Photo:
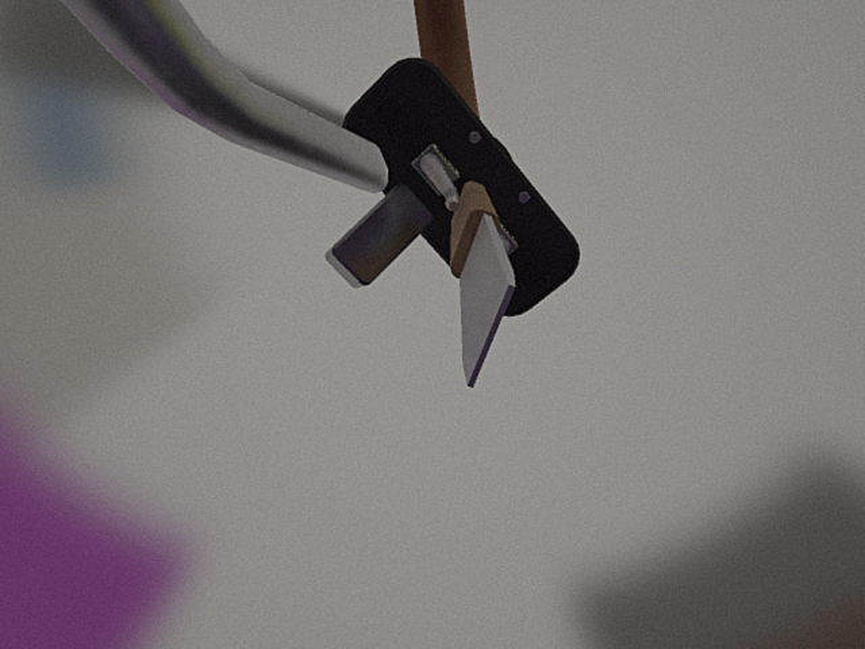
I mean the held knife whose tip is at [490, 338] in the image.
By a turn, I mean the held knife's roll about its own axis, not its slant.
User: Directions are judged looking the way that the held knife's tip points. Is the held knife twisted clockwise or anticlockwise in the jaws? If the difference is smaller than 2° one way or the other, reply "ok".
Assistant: clockwise
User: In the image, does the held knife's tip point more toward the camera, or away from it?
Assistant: toward
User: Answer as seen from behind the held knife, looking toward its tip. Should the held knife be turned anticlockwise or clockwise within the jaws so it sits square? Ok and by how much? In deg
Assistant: 29° anticlockwise
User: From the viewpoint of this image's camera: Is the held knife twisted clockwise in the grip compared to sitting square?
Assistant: no
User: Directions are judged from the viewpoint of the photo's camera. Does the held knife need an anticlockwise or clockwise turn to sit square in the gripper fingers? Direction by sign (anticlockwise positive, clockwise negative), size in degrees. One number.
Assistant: -29
